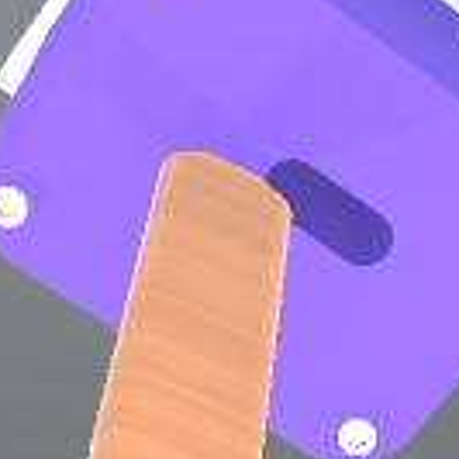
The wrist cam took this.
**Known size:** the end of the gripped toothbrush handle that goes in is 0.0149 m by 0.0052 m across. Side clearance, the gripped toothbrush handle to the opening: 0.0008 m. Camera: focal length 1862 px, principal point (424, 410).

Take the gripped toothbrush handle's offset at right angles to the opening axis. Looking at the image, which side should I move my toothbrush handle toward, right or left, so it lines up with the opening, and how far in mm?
Right, 11.0 mm
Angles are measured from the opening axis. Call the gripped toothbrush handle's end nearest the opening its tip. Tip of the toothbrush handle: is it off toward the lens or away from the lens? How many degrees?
Toward the lens, 10°
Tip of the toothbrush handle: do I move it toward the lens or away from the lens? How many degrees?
Away from the lens, 10°
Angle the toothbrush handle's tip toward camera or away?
away
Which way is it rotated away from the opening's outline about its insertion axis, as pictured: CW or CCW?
CCW
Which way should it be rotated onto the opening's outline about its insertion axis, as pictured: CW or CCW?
CW
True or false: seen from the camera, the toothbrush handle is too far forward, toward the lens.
True
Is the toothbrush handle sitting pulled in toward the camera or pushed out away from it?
Pulled in toward the camera, 4.7 mm.
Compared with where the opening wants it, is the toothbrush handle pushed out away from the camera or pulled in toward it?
Pulled in
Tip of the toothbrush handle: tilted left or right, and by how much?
Right by 3°
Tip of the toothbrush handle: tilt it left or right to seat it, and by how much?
Left by 3°
